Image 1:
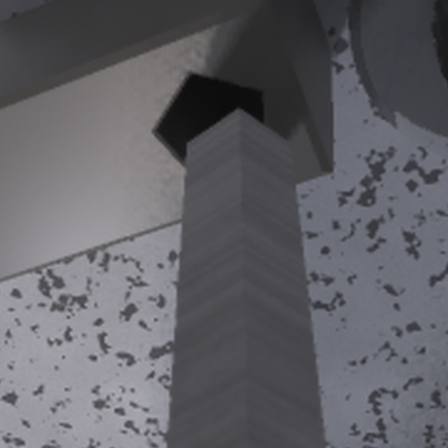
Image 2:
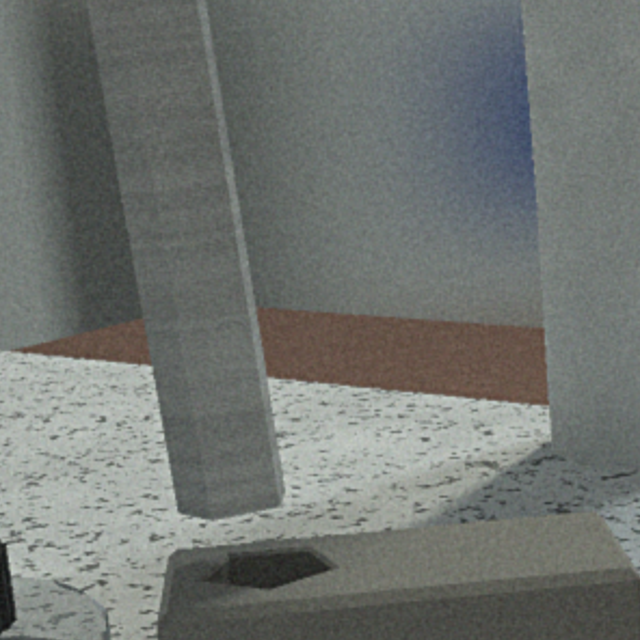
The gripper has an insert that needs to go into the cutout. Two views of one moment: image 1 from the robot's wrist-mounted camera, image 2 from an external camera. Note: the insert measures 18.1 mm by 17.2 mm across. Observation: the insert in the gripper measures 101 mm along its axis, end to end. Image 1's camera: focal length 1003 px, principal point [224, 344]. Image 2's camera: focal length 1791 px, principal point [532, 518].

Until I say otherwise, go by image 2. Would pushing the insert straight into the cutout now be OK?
No. Swing the insert's back end 4° right and 4° to the near side, pivoting on its leading end. Roll it 23° counterclockwise, as seen from its back end. Shift the insert 4.2 mm right and 2.9 mm to the near side. Then guide it straight in.
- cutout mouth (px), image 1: [215, 129]
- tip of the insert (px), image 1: [238, 158]
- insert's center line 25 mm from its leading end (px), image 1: [240, 233]
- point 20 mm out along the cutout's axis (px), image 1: [204, 178]
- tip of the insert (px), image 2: [236, 505]
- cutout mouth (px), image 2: [268, 567]
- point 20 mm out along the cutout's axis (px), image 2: [257, 448]
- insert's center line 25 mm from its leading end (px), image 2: [210, 355]
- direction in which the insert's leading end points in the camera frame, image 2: [0.12, 0.96, 0.24]
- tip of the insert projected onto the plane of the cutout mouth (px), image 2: [242, 564]
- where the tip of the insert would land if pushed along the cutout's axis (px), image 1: [242, 134]
